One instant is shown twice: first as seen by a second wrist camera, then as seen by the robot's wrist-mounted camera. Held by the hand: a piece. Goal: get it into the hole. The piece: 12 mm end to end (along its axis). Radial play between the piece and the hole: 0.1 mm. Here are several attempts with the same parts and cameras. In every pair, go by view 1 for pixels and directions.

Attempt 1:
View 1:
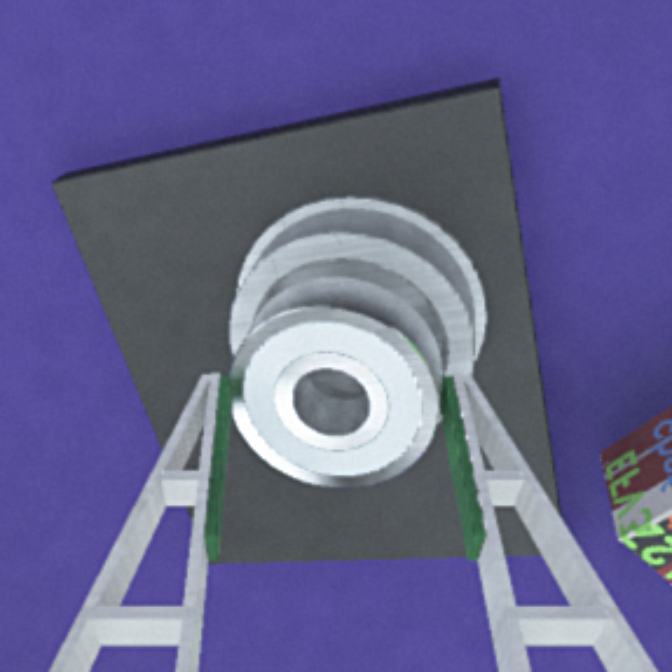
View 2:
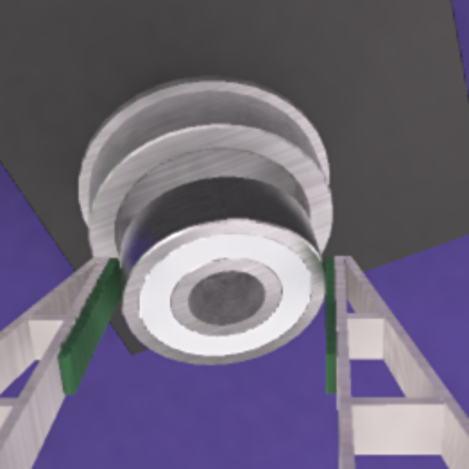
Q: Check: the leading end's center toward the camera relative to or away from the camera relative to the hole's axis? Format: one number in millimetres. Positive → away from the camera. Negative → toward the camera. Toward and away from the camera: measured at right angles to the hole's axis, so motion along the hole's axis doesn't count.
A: 0.0

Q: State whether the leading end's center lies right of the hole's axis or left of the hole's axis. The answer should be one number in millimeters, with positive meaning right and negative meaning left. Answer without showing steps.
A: -0.1
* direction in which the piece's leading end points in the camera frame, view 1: [0.21, -0.43, 0.88]

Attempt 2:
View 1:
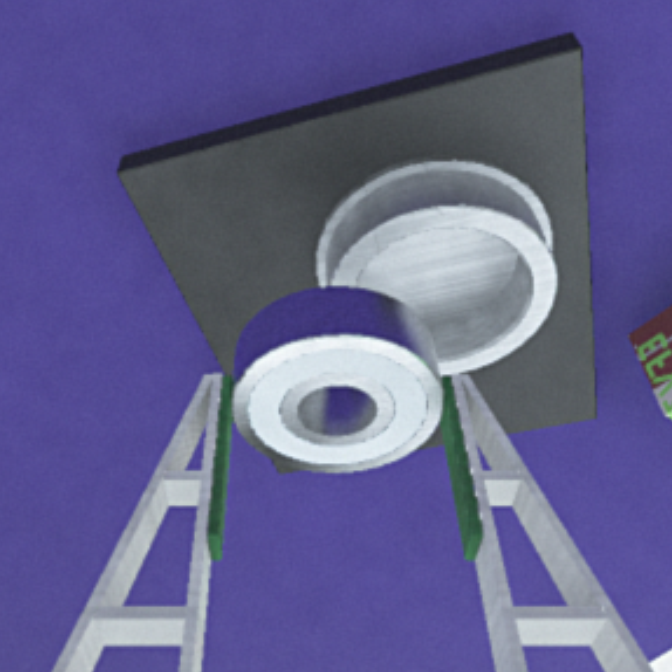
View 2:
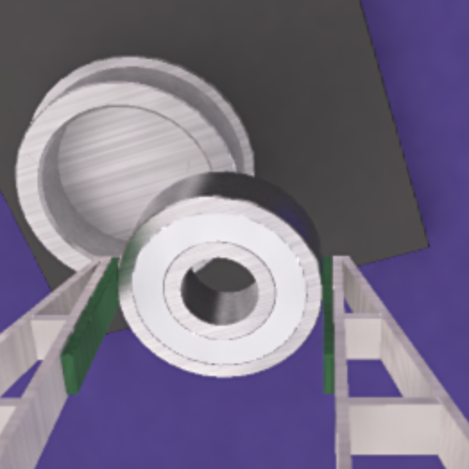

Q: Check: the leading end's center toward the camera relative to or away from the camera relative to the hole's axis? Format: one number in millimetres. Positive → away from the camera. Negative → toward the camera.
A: -9.5

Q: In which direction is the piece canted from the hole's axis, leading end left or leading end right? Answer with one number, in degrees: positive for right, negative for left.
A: 0

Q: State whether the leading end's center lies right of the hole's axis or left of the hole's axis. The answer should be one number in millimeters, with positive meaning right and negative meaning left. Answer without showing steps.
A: -22.4
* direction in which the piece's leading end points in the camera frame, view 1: [0.00, -0.68, 0.73]

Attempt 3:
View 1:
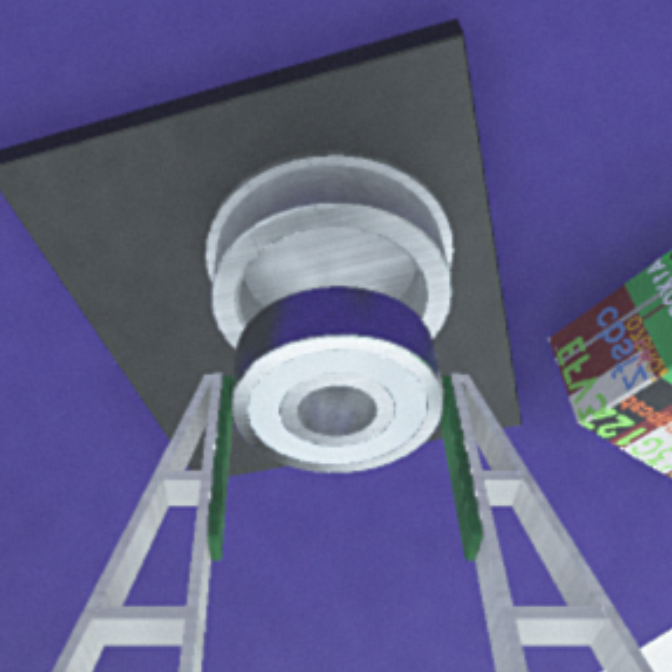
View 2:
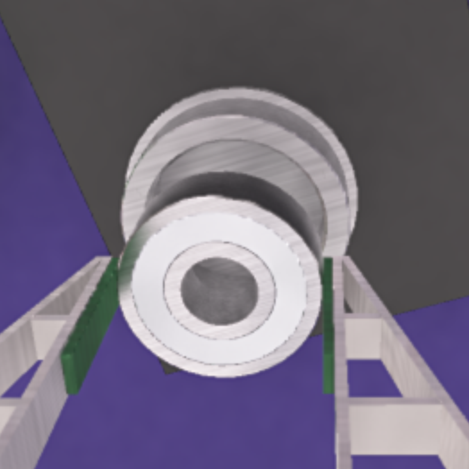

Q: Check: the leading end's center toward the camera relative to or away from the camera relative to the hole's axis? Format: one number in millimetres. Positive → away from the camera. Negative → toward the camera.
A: -0.1

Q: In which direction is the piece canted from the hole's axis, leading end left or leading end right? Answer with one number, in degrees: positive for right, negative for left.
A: 0

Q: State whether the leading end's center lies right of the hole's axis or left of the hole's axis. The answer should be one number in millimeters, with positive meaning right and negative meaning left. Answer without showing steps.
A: 0.0
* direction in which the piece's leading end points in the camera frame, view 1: [0.00, -0.68, 0.73]
